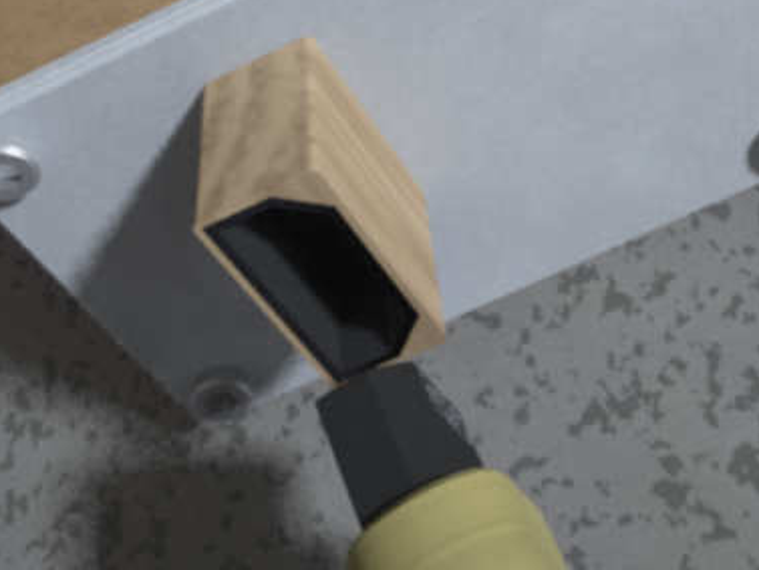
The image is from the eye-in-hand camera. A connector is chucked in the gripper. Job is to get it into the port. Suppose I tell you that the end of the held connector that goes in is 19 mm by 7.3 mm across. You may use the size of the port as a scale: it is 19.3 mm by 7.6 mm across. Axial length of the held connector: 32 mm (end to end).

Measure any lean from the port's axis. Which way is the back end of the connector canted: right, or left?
It's canted right.

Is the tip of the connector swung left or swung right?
It's swung left.

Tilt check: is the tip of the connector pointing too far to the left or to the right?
left

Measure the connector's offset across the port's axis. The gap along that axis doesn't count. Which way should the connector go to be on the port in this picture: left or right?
left

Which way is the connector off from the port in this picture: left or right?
right

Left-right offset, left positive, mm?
-5 mm

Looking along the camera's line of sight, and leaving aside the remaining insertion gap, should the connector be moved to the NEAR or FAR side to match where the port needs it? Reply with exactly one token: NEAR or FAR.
NEAR

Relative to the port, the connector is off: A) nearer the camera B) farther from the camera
B

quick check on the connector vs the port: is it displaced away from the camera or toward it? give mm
away from the camera, 10 mm

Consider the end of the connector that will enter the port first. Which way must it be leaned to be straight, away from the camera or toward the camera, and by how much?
Away from the camera, 13°

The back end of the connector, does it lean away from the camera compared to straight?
Yes

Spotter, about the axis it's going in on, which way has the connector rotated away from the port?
Clockwise

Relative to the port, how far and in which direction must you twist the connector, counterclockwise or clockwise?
Twist it 5° counterclockwise.

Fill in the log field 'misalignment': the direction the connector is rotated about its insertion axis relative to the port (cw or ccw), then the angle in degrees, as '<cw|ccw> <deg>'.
cw 5
